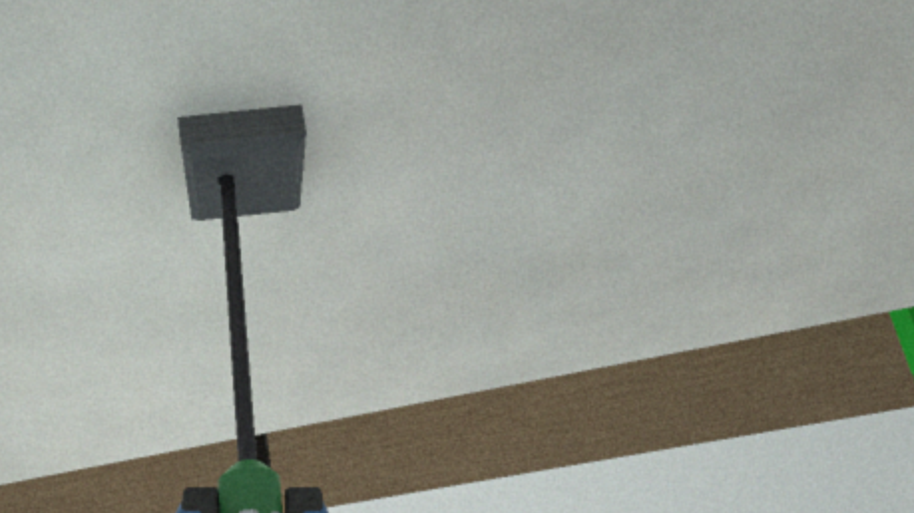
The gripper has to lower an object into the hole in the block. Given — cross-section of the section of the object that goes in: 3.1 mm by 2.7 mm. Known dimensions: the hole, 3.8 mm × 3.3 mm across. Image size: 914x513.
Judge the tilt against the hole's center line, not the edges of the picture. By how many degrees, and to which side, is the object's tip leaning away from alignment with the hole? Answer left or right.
2 degrees, right
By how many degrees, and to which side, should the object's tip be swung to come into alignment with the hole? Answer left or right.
2 degrees, left
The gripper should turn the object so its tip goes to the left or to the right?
So the tip goes to the left.
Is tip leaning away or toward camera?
away
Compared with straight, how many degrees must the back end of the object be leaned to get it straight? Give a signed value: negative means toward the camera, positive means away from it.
+9°
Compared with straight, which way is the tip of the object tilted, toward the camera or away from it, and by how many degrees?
Away from the camera, 9°
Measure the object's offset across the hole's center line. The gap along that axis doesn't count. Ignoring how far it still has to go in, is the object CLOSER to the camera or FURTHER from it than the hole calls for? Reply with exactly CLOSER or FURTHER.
CLOSER
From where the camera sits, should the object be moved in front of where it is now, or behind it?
behind
